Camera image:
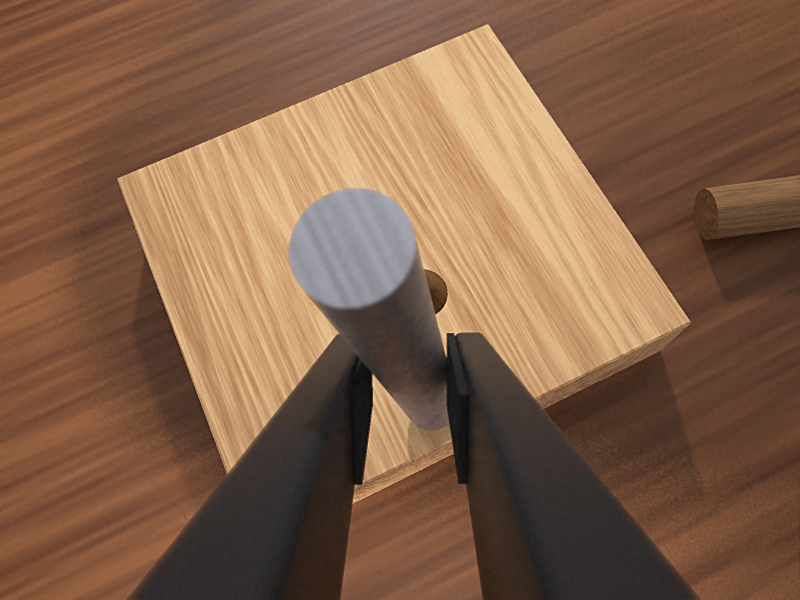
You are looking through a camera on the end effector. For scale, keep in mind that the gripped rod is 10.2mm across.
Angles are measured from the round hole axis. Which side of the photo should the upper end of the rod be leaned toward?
The right.
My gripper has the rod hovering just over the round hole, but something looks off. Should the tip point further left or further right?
Further left.
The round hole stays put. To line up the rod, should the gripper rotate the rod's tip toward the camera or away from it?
Rotate the tip 3.4° toward the camera.
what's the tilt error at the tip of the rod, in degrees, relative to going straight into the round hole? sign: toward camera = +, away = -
-3.4°
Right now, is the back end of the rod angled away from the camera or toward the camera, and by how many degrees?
Toward the camera, 3.4 degrees
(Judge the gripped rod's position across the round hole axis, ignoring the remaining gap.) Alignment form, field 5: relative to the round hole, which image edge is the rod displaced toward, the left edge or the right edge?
Right edge
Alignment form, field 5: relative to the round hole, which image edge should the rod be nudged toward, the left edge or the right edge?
Left edge
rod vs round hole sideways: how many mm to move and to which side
1.4 mm, left
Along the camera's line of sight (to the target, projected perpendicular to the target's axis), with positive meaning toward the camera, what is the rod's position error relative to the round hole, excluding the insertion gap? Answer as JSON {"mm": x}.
{"mm": 24.6}
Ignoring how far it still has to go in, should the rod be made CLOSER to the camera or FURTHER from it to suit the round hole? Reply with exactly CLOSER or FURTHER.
FURTHER
